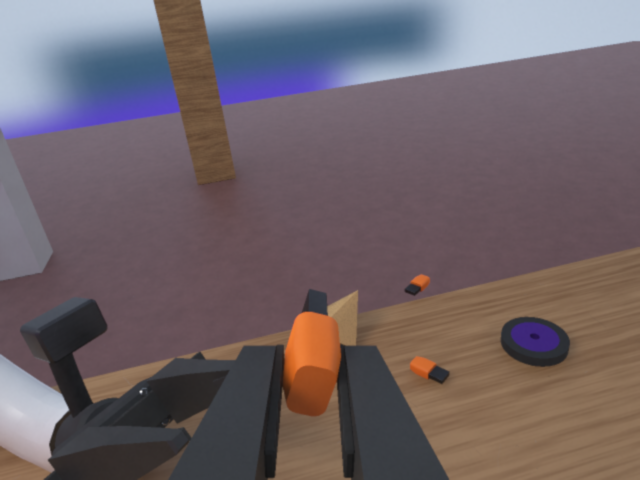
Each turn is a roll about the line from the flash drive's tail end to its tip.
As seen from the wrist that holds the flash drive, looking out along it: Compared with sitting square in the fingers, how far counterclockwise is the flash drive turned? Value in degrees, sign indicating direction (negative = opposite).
-15
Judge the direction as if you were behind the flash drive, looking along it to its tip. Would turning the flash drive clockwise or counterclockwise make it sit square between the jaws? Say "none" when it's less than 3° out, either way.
counterclockwise
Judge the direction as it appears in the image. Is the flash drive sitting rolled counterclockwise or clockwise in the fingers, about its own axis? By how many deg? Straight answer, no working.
15° clockwise
